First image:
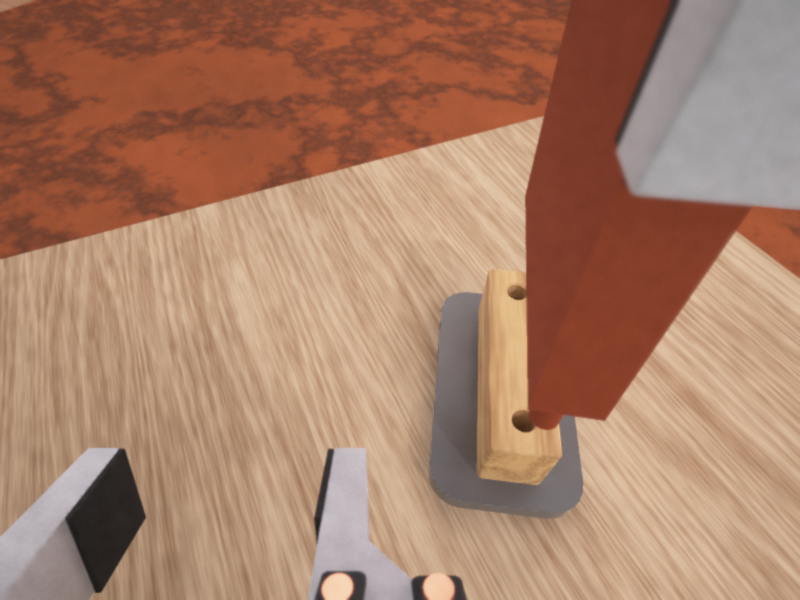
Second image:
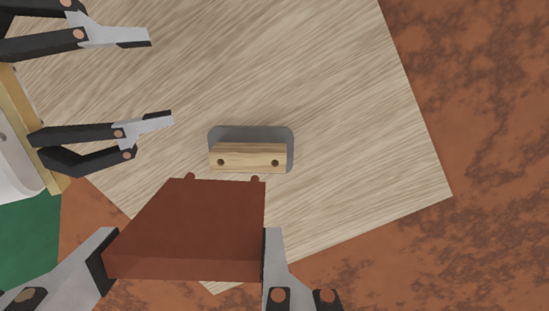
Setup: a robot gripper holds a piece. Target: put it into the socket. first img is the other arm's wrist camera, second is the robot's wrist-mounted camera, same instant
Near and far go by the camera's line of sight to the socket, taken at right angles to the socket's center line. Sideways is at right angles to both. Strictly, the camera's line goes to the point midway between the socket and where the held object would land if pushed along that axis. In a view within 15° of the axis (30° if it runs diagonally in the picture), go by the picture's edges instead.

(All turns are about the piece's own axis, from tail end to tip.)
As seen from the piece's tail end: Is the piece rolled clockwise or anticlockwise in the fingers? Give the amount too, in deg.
Clockwise, 3°
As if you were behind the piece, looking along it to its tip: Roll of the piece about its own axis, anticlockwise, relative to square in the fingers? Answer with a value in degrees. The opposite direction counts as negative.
-3
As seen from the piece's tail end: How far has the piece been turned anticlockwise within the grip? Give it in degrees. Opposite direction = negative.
-3
